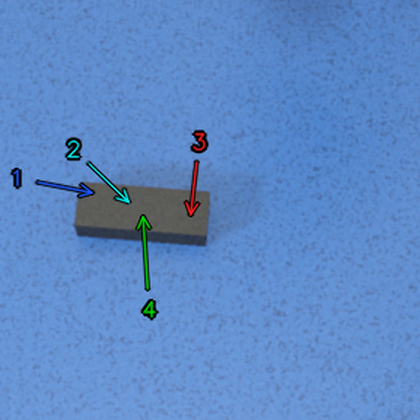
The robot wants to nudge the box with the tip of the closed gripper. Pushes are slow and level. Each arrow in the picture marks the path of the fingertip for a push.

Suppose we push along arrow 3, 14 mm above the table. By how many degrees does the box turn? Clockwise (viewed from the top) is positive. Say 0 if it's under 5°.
26
